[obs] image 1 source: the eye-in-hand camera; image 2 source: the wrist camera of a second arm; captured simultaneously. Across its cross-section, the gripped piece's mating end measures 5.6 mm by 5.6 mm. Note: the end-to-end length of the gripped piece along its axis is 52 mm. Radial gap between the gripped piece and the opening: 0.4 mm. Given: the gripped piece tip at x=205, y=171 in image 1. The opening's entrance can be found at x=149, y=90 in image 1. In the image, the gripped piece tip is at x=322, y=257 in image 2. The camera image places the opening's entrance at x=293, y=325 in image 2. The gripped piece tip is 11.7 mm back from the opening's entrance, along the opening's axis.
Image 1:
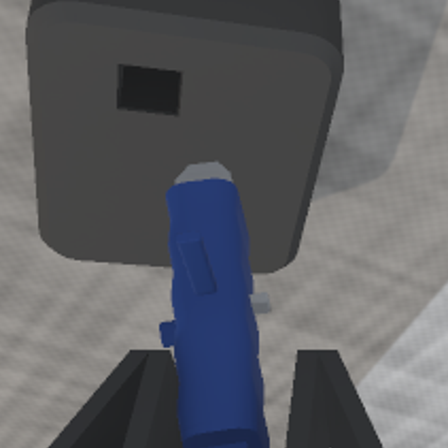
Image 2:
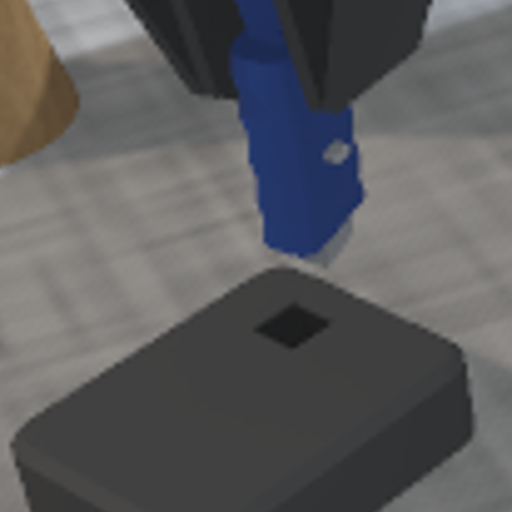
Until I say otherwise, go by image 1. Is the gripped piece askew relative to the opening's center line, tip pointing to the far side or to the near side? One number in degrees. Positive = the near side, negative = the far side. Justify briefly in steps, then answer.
If it were straight, the gripped piece would be seen about 48° from end-on
It's seen about 53° from end-on
Its rear end leans 53 - 48 = 5° to the far side, so its tip points to the near side
Answer: 5
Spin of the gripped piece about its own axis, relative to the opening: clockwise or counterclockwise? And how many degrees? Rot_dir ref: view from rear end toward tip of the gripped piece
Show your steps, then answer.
Across its tip, its midline runs from x=191, y=173 to x=219, y=169
Matched to the opening, that would run from x=191, y=171 to x=219, y=171
So it's rolled about 14° counterclockwise
Answer: Counterclockwise, 14 deg
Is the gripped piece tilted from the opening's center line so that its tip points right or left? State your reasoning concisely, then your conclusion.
Tip at x=205, y=171
30 mm back along its center line: x=226, y=441
If it were straight, that would be at x=193, y=431
The difference has a component of 35.3 px right
At about 11.54 px/mm, that's 35.3 / 11.54 = 3.1 mm
Its rear end leans asin(3.1 / 30) = 6° that way, so its tip points left
Answer: Left
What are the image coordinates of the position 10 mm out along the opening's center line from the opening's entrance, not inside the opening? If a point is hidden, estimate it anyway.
x=142, y=158
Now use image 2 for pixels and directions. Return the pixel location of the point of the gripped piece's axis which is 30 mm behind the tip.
x=284, y=39
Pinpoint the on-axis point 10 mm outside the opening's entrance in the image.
x=279, y=255
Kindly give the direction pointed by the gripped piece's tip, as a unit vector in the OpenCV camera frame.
[-0.03, 0.69, 0.73]
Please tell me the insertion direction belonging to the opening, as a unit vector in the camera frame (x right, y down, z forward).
[0.01, 0.77, 0.64]
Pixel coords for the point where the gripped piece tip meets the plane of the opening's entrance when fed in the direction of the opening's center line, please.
x=338, y=340
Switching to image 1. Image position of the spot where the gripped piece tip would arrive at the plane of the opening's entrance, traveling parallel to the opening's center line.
x=209, y=91
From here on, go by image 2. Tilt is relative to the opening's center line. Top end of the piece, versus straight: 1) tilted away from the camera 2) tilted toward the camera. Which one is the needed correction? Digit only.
1
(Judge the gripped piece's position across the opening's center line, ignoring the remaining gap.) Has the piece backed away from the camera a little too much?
No
